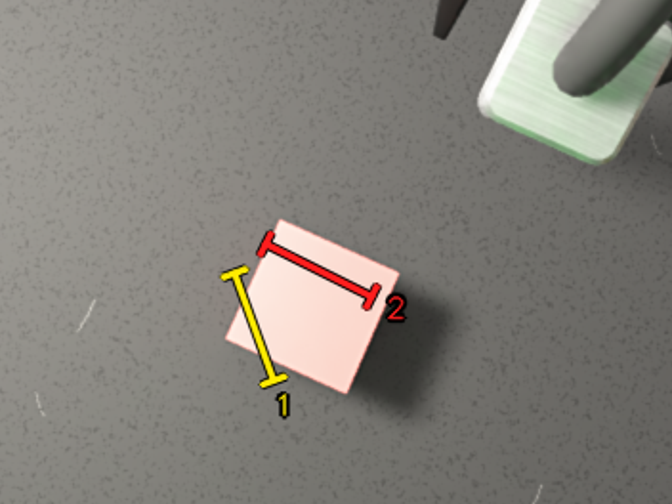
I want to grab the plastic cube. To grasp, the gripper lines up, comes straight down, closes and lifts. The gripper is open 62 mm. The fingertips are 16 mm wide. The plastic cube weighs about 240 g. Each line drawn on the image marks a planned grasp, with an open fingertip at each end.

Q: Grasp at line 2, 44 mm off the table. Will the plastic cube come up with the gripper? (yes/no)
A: no
